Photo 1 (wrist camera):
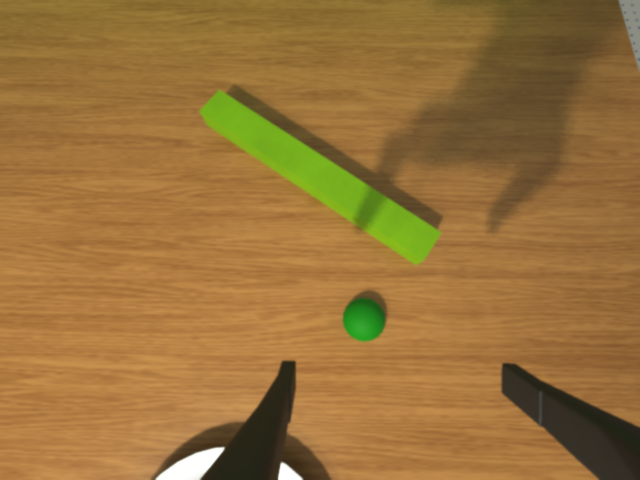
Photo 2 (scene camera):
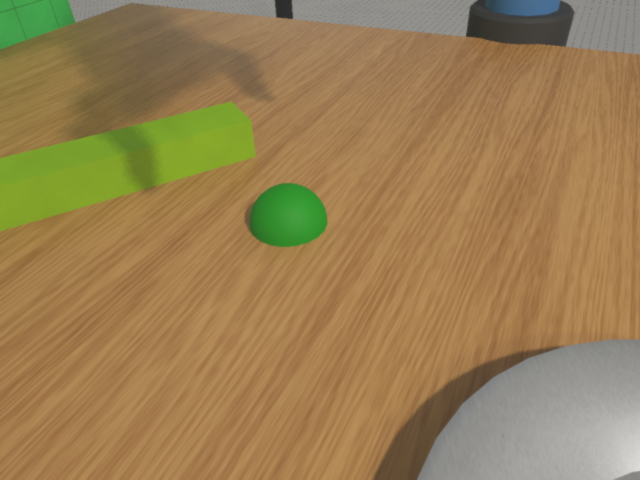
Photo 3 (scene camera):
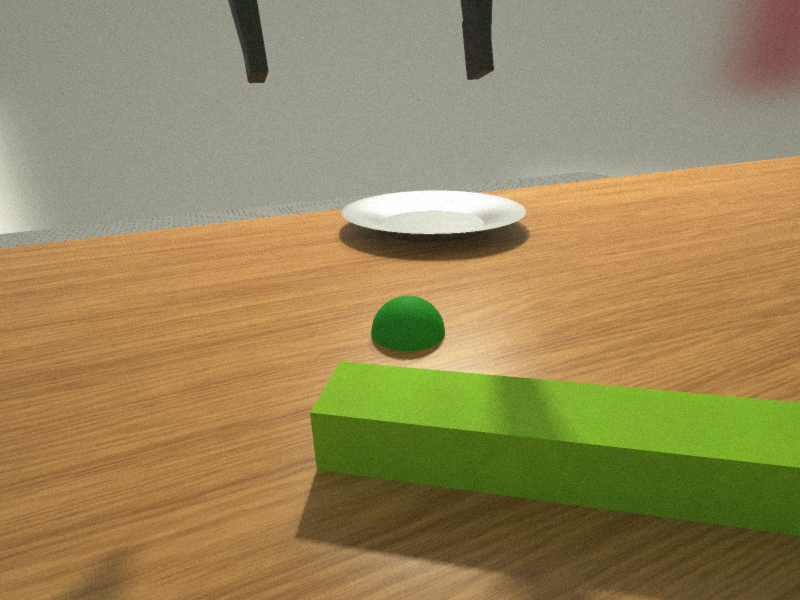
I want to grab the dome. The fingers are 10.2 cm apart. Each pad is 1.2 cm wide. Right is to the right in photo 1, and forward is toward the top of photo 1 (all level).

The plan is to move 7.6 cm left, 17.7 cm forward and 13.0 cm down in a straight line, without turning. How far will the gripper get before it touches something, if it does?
About 17.1 cm
